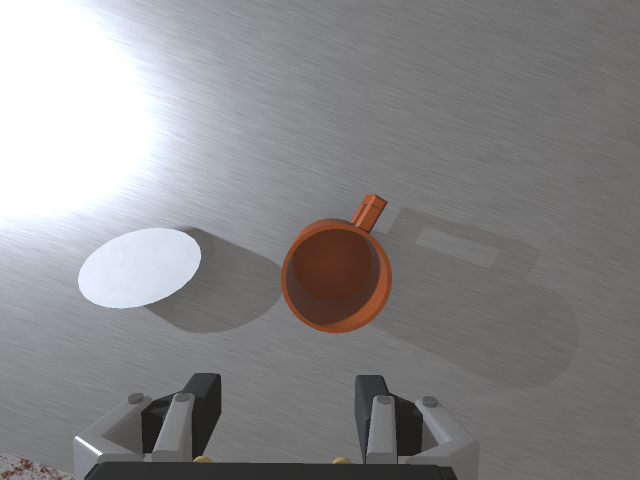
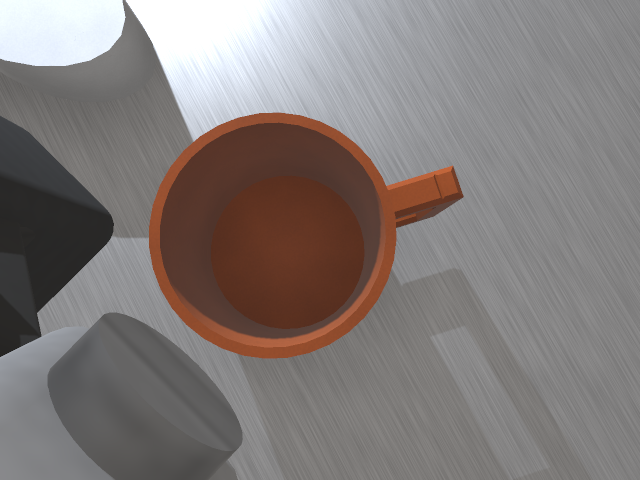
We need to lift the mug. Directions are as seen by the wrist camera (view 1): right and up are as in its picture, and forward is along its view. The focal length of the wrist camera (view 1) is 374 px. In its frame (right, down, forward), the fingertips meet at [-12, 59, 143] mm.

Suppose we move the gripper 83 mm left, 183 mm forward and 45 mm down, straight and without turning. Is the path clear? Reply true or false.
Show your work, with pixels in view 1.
Path of the gripper's tip: [288, 394] to [210, 359]
Height above the table: 211 mm to 33 mm
Nothing is in the way.
Answer: true

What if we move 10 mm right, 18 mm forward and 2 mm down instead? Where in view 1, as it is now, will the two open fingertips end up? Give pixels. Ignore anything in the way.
[256, 381] and [374, 382]

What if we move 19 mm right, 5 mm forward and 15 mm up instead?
[273, 352] and [402, 353]

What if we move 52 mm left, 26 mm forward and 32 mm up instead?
[121, 299] and [234, 301]

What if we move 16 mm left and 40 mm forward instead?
[211, 360] and [315, 361]

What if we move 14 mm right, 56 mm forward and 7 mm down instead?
[275, 363] and [370, 365]

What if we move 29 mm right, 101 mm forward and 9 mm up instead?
[306, 316] and [384, 317]

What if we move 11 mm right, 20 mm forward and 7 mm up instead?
[258, 359] and [375, 360]

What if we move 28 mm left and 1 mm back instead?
[146, 395] and [280, 396]
